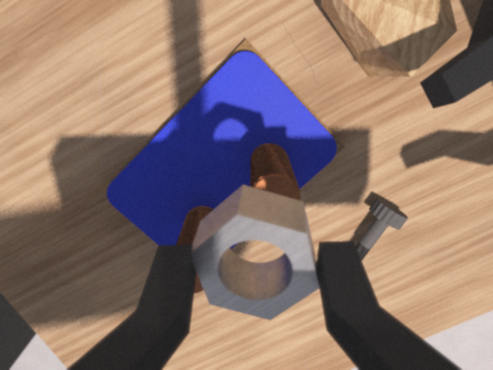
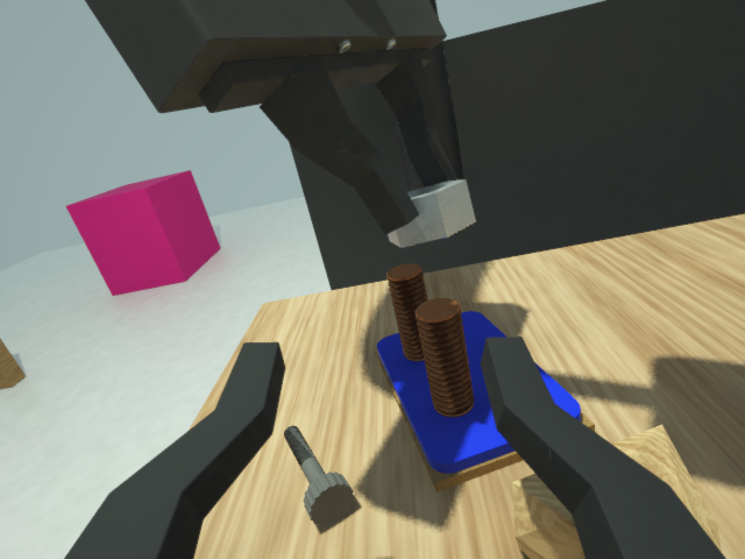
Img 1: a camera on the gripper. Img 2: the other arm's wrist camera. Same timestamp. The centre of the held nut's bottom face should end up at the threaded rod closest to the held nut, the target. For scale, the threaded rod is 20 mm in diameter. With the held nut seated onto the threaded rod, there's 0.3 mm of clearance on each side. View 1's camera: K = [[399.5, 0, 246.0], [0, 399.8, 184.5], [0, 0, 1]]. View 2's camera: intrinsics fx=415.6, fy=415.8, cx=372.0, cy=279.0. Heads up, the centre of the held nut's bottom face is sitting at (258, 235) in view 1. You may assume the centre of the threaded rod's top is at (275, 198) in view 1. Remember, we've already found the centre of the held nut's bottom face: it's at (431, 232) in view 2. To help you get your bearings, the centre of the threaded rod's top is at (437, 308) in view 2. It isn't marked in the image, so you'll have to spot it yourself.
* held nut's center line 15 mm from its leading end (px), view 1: (255, 266)
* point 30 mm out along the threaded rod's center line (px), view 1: (280, 232)
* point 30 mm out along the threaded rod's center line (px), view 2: (425, 243)
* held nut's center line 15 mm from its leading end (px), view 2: (421, 197)
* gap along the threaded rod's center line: 32 mm
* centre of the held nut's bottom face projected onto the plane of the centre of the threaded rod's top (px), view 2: (442, 300)
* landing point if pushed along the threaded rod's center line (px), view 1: (256, 199)
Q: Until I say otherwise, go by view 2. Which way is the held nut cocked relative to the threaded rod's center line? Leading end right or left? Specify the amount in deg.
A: right, 5 degrees
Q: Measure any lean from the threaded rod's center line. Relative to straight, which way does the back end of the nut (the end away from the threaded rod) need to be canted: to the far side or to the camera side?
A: Camera side
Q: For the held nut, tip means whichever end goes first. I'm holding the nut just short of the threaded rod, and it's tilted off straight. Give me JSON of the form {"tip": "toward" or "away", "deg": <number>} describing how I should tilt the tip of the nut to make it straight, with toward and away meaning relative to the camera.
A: {"tip": "away", "deg": 7}
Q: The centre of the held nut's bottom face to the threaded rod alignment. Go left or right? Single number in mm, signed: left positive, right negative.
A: 3
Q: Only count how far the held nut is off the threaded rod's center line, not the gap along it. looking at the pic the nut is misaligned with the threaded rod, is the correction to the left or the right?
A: to the left
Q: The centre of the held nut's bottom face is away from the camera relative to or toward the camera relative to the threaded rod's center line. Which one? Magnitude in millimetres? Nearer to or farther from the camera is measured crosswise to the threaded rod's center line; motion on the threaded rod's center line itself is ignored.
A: away, 7 mm
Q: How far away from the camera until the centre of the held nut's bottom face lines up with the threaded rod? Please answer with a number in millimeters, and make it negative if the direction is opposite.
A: -7
